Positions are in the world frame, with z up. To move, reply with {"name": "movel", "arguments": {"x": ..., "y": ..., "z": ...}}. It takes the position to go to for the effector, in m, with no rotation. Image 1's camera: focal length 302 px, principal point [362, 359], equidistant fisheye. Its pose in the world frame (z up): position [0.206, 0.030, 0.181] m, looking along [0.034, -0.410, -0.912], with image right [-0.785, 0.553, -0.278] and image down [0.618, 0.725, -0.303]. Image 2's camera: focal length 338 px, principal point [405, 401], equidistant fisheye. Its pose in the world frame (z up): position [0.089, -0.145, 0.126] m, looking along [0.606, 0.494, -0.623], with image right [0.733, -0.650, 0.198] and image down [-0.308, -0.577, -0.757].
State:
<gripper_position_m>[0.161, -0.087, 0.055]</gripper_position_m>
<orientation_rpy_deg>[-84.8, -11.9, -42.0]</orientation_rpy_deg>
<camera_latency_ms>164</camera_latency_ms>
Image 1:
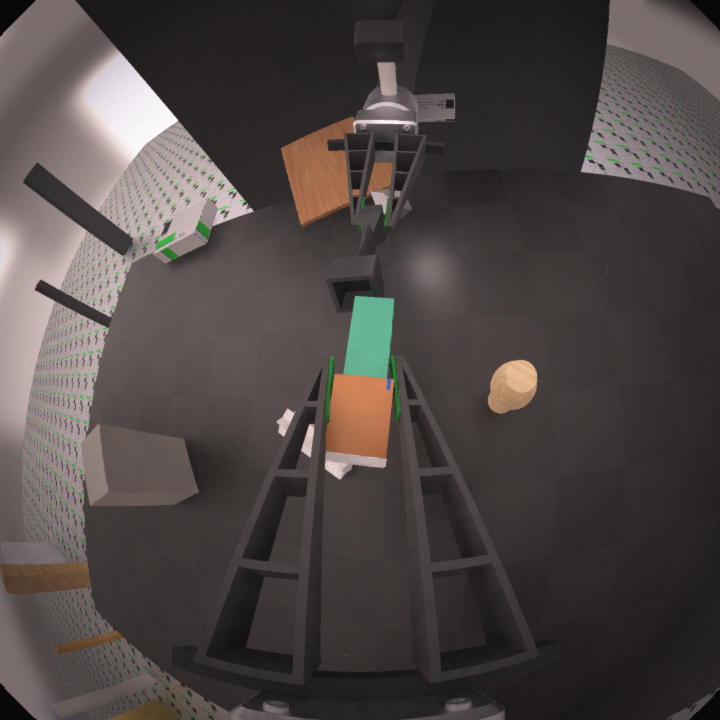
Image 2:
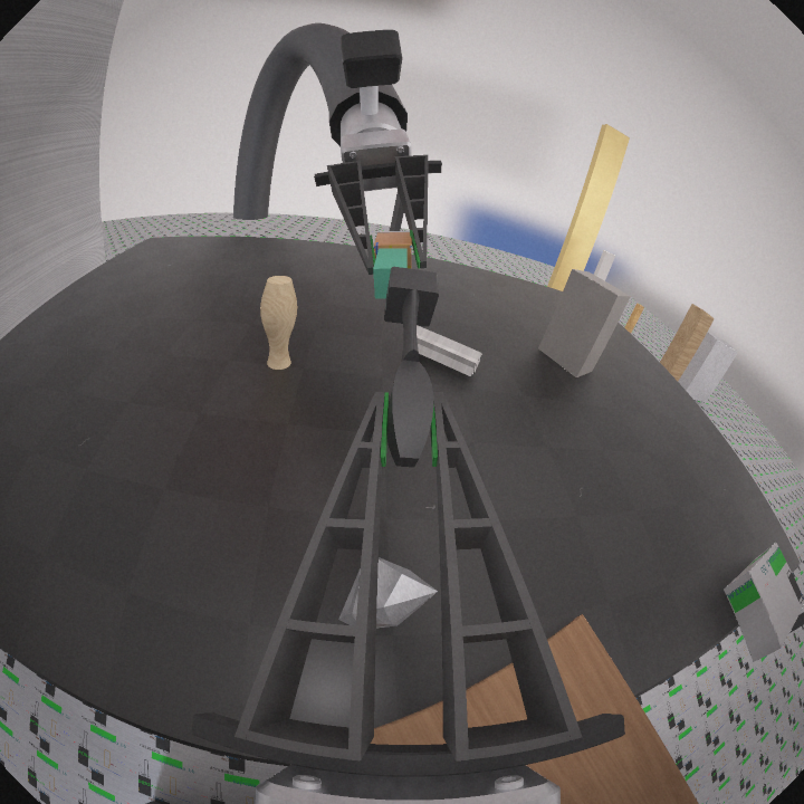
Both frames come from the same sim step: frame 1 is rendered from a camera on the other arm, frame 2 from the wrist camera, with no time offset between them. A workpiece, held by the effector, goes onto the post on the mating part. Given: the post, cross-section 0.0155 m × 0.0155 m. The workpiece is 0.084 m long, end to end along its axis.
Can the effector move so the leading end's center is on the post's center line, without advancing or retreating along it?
{"name": "movel", "arguments": {"x": 0.154, "y": -0.081, "z": 0.053}}
